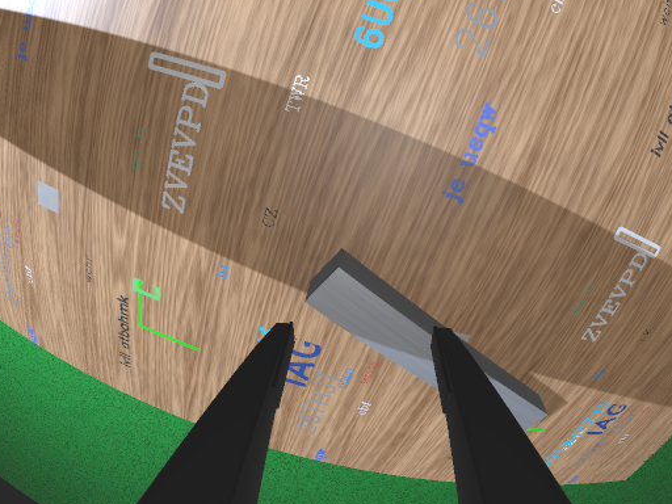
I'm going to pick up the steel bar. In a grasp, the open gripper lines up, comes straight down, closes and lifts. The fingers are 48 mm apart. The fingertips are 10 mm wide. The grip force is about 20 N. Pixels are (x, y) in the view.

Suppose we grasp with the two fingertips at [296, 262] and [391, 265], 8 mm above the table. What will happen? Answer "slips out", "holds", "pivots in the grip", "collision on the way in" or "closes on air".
slips out
